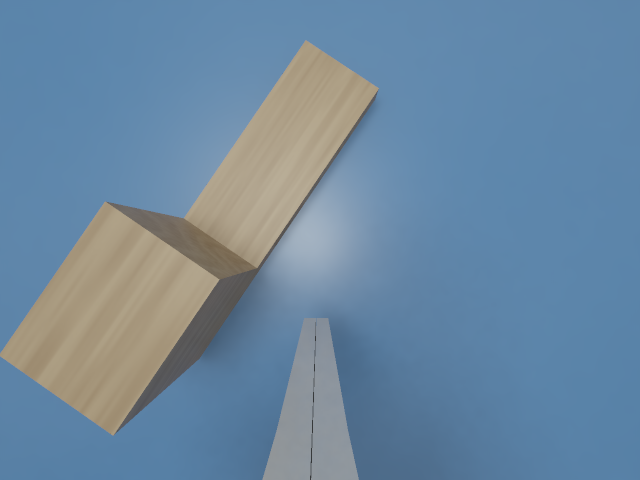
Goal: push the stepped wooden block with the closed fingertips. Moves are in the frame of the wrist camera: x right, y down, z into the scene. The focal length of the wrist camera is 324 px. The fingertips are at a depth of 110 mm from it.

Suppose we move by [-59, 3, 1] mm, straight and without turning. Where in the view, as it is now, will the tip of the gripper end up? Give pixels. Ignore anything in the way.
[144, 344]

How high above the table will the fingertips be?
19 mm

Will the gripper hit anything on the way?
Yes

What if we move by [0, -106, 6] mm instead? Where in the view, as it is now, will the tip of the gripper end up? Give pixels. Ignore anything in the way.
[316, 36]
